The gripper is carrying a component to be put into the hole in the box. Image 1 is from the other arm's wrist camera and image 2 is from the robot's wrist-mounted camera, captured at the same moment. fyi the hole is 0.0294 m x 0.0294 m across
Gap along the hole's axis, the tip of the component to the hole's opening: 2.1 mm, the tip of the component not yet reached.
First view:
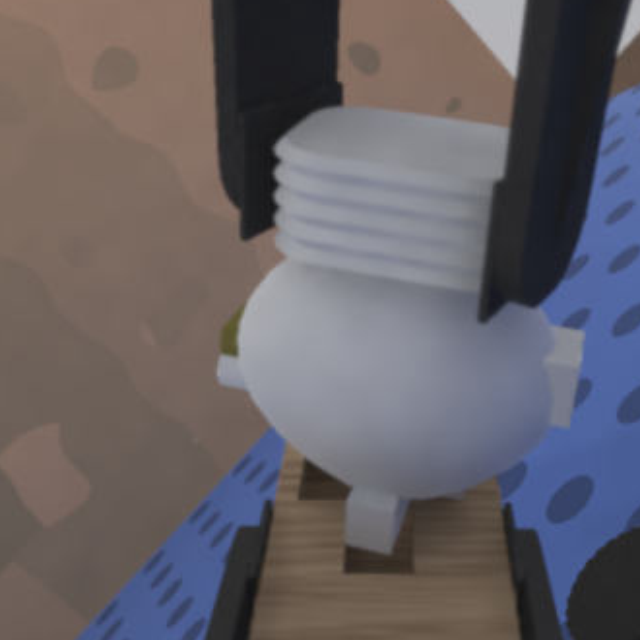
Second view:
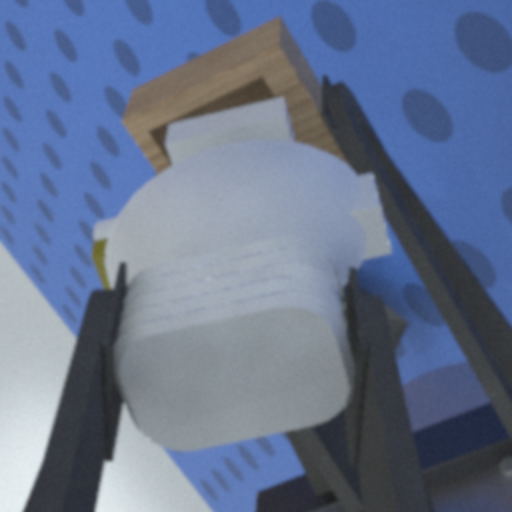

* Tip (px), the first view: (388, 499)
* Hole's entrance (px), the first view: (380, 509)
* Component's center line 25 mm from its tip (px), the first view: (397, 379)
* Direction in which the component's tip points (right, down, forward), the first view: [-0.08, 0.89, 0.45]
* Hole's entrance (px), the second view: (237, 154)
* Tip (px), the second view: (241, 157)
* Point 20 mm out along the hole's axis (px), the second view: (231, 207)
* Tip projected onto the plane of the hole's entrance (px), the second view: (242, 152)
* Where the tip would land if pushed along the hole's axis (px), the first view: (388, 509)

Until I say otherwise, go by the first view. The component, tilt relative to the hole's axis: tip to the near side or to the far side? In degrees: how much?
0°

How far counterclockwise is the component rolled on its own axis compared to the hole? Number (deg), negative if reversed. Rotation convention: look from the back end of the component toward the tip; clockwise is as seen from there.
-14

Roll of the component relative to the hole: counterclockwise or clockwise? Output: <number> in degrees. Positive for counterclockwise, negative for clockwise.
-14

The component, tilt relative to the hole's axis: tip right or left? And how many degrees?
Left, 2°

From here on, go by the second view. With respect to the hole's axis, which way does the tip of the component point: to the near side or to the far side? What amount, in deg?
Far side, 1°

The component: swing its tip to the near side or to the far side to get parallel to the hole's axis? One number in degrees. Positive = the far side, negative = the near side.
-1
